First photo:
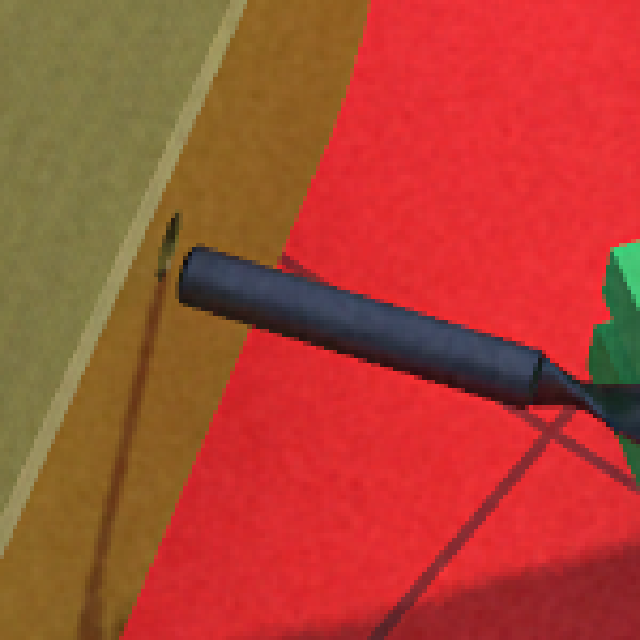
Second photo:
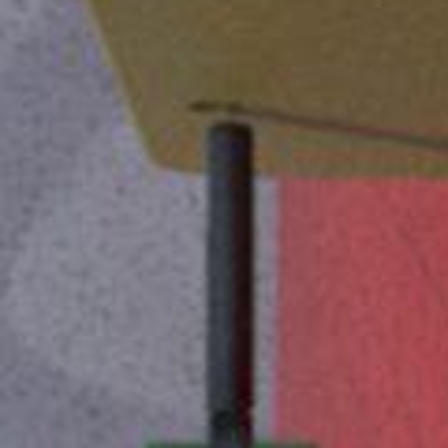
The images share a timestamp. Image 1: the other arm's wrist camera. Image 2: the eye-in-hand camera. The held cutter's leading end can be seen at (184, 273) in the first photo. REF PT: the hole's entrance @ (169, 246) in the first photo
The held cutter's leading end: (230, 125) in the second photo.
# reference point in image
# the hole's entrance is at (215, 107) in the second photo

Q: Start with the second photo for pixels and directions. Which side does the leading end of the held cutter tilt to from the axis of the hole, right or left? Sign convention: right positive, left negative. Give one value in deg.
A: 0
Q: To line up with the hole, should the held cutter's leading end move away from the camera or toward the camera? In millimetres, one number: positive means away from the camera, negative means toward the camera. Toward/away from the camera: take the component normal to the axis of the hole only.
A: -0.9
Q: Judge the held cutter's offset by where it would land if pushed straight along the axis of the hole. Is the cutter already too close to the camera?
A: No
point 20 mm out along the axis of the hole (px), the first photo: (452, 332)
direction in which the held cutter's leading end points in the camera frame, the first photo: [-0.95, -0.31, 0.11]
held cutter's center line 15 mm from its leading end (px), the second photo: (230, 297)
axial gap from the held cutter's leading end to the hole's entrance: 1.4 mm
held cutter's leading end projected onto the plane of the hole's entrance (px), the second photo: (230, 109)
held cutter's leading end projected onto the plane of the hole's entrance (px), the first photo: (164, 267)
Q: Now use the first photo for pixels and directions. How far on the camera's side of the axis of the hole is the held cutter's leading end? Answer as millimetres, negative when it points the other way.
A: -0.6
